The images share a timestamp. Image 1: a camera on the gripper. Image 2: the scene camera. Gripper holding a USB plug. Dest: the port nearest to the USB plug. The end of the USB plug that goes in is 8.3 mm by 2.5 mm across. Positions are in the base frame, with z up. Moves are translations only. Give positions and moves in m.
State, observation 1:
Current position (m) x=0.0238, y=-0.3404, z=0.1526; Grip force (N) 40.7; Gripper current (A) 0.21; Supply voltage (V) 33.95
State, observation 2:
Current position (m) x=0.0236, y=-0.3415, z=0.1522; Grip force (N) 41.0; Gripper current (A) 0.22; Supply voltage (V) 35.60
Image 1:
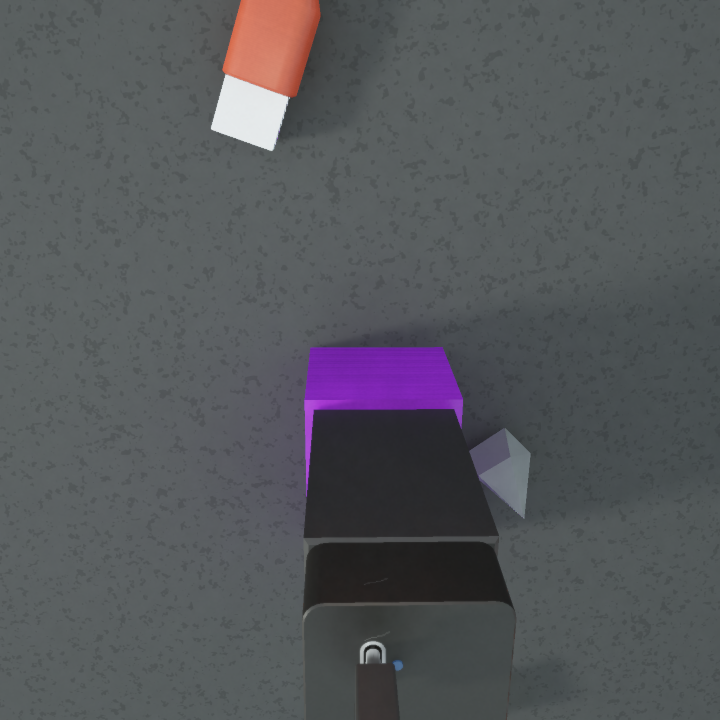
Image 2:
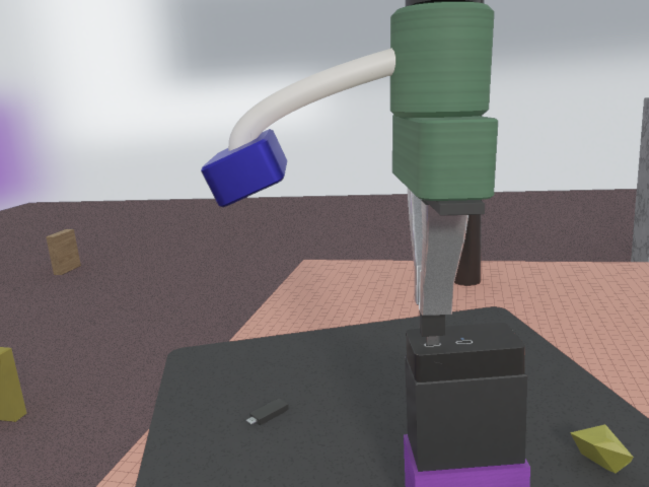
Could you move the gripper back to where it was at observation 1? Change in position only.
x=0.0002, y=0.0011, z=0.0004
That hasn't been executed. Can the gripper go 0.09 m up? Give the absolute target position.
x=0.0236, y=-0.3415, z=0.2422
